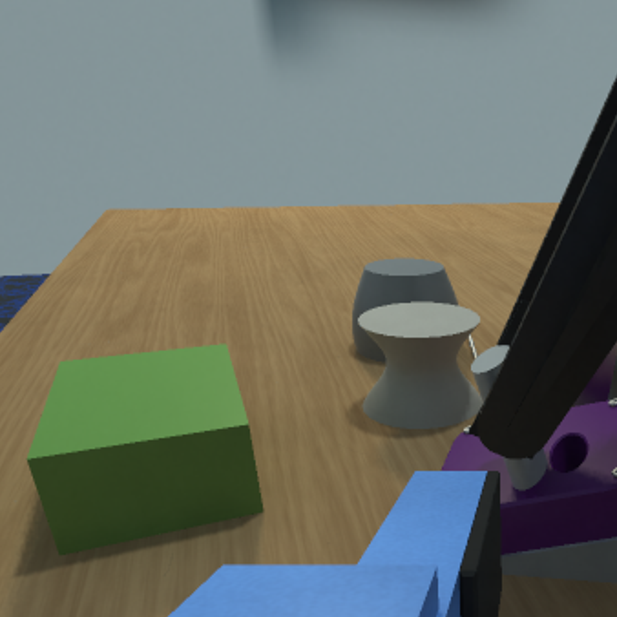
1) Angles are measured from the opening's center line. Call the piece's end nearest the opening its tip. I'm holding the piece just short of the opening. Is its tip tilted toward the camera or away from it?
Toward the camera.

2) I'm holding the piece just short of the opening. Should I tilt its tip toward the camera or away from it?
Away from the camera.

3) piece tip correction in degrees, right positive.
-3

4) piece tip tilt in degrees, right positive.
3

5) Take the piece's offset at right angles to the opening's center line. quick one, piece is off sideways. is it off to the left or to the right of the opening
to the left

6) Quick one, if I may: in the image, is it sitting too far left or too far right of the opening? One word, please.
left

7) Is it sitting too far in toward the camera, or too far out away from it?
Too far in toward the camera

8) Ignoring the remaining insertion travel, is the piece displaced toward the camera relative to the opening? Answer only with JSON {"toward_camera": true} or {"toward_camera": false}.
{"toward_camera": true}
